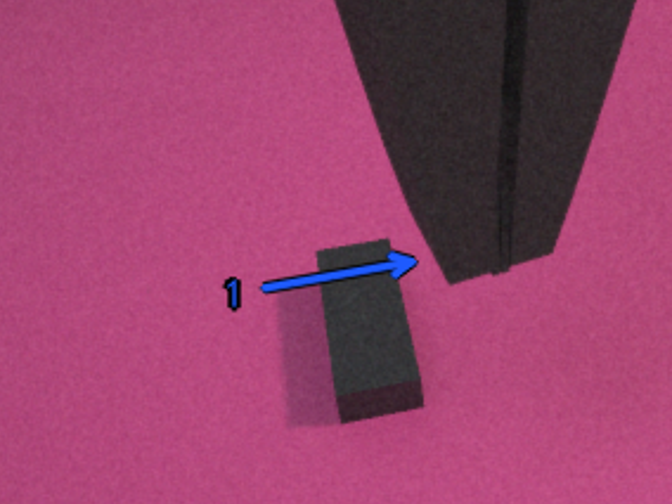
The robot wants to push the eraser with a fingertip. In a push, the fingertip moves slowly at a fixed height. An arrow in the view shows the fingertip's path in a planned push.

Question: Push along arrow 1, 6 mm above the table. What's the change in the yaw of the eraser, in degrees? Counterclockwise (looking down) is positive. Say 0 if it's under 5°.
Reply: -56
